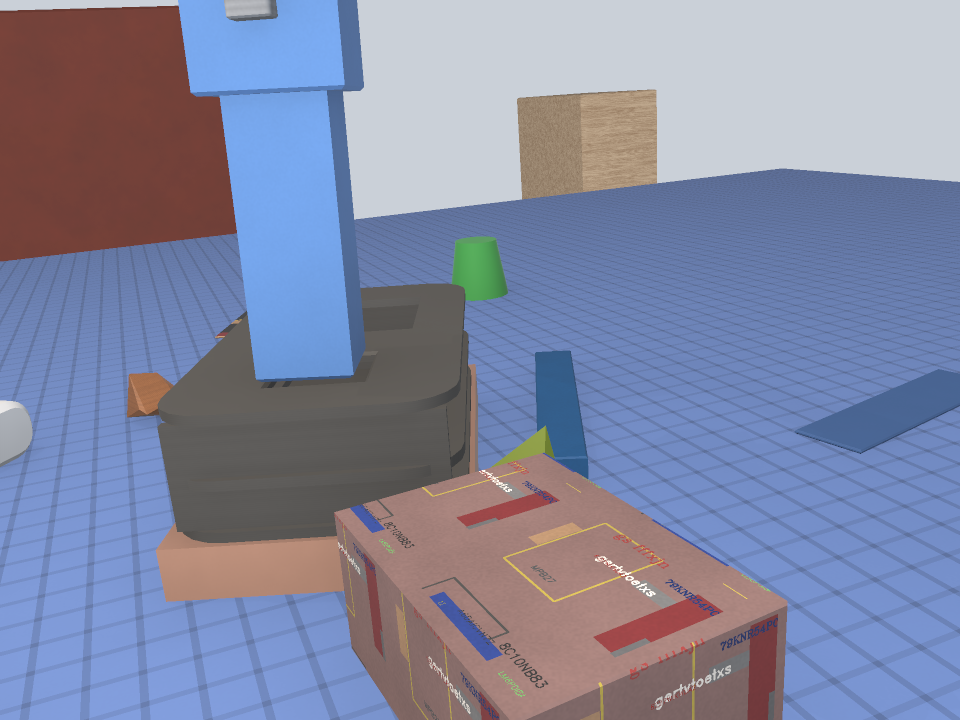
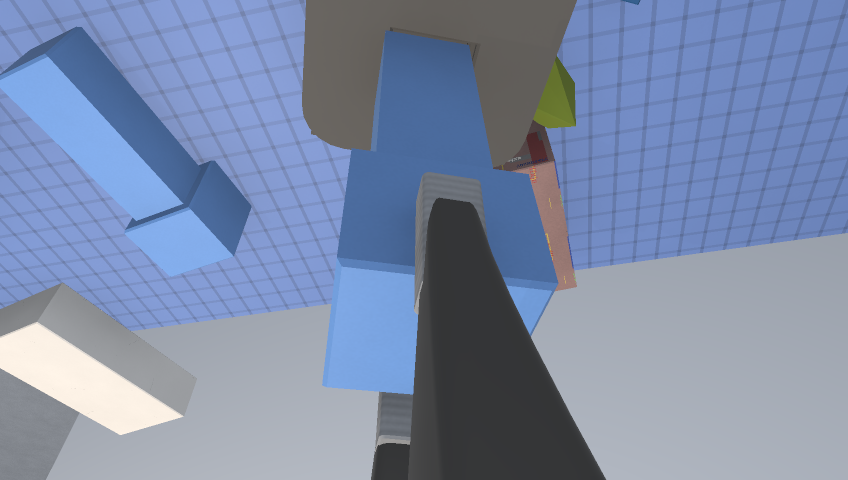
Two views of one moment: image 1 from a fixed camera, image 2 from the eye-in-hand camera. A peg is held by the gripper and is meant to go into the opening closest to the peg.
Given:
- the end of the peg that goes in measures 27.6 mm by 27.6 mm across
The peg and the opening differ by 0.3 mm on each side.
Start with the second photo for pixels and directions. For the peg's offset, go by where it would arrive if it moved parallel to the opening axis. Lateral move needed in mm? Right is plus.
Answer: 2.5 mm

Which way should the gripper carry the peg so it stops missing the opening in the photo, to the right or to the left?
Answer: It should carry it to the right.

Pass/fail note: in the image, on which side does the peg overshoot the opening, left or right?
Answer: Left

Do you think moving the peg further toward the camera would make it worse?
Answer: Yes
